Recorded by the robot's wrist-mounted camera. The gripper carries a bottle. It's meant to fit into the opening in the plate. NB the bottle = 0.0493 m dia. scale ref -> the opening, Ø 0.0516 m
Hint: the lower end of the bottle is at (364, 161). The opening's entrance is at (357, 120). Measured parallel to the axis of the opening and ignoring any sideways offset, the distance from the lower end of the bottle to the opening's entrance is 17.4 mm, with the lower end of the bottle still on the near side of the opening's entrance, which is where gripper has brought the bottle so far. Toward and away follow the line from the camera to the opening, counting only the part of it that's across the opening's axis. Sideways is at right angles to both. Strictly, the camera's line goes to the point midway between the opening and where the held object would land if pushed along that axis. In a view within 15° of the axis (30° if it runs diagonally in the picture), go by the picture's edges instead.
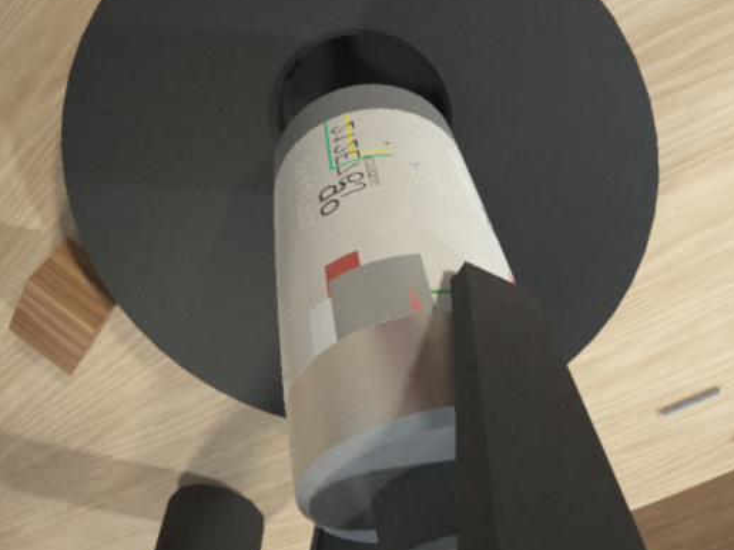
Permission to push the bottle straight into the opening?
Not yet. Tilt the bottle's rear end 19.4° left and 5.0° toward the camera, pivoting on its leading end. Move the bottle 0.0068 m left and 0.0032 m toward the camera. Then guide it straight in.
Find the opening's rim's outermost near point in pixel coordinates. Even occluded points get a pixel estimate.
(395, 44)
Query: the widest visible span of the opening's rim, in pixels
172 px
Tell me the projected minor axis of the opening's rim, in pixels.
161 px
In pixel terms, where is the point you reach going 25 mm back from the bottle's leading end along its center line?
(377, 219)
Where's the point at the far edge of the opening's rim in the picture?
(325, 190)
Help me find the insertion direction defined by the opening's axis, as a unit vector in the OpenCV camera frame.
[-0.01, -0.56, 0.83]
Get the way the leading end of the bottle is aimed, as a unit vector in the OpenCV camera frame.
[-0.26, -0.72, 0.64]
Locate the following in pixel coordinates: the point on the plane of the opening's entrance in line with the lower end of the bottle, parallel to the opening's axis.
(373, 139)
